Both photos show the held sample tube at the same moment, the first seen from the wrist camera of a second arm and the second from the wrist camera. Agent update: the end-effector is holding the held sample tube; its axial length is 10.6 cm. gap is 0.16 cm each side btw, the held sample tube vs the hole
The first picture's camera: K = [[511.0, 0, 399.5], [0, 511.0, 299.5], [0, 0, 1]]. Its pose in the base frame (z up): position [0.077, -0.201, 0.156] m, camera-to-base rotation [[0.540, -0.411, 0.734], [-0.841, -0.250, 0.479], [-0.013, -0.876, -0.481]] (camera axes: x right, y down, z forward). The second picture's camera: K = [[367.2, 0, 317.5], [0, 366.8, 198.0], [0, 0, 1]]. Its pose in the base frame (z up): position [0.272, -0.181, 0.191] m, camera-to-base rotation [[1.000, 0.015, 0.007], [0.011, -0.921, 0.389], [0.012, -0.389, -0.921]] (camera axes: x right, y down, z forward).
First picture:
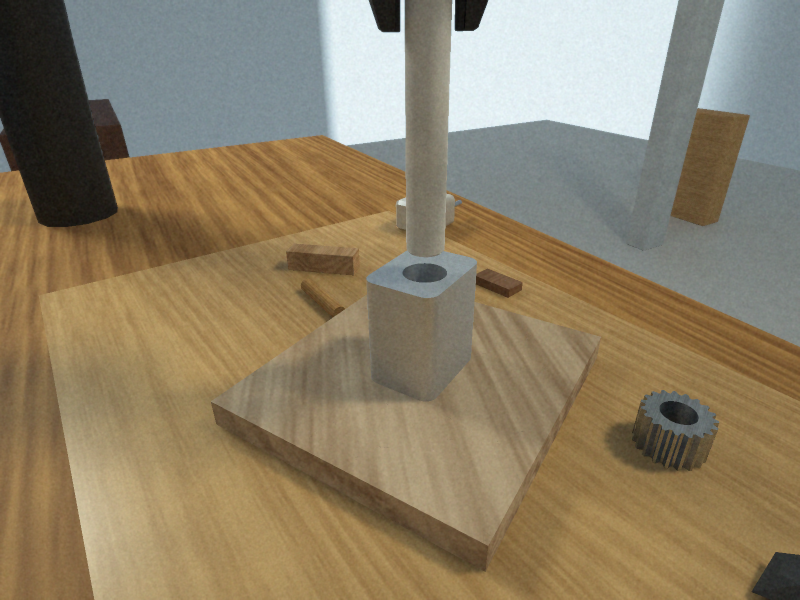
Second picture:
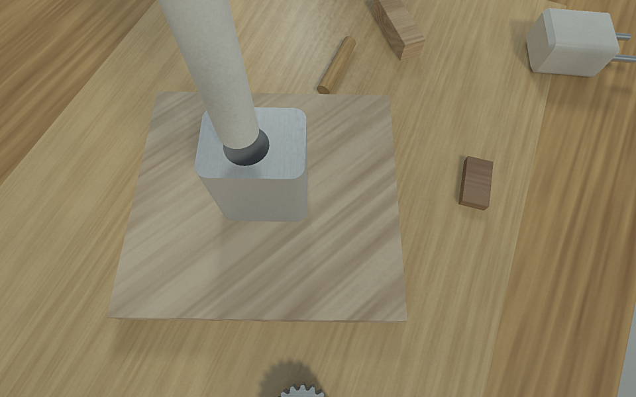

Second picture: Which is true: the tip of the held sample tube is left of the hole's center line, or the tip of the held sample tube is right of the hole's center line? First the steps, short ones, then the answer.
Tip at (238, 132), hole at (246, 145)
Gap along the axis ≈ 10.6 mm
Pushed straight in, it lands at (243, 147)
Its miss has a component of 2.9 px left
Scale that way ≈ 2.51 px/mm
Offset = 2.9 / 2.51 = 1.2 mm
Answer: Left

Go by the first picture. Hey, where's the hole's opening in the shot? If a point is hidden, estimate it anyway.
(424, 272)

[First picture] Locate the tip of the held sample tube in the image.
(425, 250)

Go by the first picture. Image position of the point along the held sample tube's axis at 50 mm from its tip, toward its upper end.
(426, 121)

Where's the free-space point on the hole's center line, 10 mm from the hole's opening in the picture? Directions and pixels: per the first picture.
(425, 250)

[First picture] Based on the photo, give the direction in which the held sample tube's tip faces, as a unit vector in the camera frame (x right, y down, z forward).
[0.01, 0.88, 0.48]

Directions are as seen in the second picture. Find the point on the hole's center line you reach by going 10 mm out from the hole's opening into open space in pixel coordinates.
(241, 131)

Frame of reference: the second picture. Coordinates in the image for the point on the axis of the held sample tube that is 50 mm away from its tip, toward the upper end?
(201, 21)

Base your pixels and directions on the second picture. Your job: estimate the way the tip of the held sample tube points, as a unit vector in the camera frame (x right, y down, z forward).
[-0.01, 0.39, 0.92]

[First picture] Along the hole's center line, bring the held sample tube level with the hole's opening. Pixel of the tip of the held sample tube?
(425, 273)

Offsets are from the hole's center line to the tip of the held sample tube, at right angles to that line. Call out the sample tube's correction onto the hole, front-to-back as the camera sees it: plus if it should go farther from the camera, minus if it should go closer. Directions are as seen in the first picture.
+1.2 mm
